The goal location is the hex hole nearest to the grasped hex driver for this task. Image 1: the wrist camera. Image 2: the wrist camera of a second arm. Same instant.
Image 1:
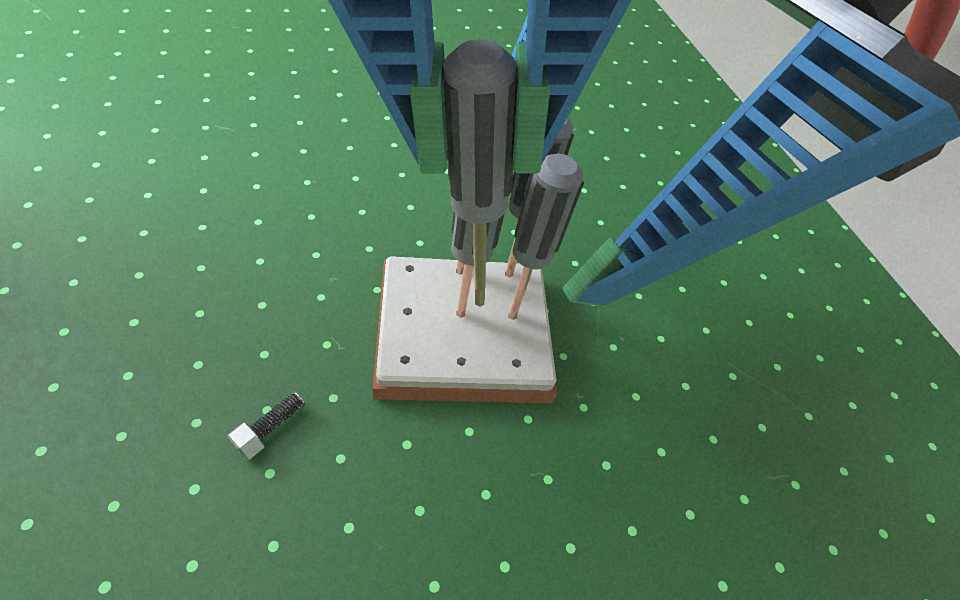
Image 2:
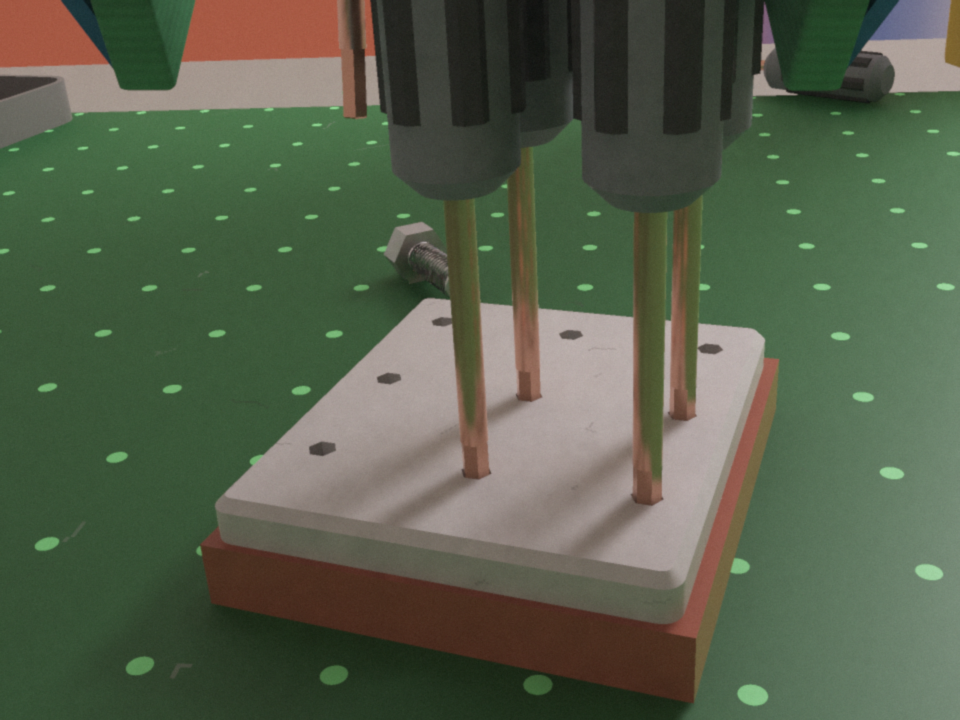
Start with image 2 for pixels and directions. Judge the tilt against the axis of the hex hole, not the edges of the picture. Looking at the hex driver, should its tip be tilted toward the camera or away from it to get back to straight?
away

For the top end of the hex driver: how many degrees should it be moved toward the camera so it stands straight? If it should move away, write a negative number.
+6.4°

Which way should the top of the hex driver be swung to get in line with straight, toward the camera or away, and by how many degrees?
Toward the camera, 6.4°

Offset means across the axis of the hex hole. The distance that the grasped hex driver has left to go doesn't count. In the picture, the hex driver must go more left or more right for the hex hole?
More right

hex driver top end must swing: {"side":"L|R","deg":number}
{"side":"L","deg":3.7}

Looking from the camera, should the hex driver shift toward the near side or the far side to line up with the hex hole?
Far side
